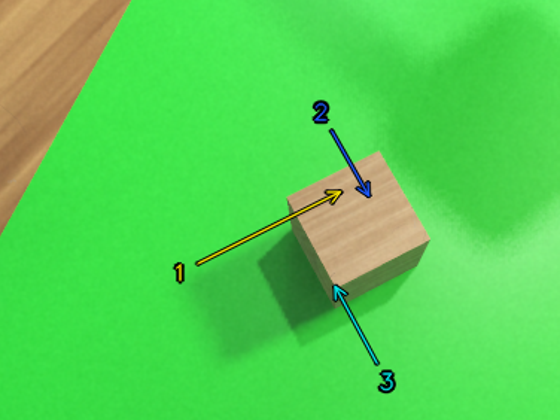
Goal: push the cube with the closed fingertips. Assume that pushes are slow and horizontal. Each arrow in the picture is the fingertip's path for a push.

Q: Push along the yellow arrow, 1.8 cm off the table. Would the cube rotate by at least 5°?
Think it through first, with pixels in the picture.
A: The push goes from (197, 263) to (340, 192).
In the picture, it goes mostly right.
The center of mass is at (355, 233). Projected to the push's height, it's at (356, 227).
The push's line passes above the center of mass.
Pushing right, above the center of mass, turns it clockwise.
Answer: Yes
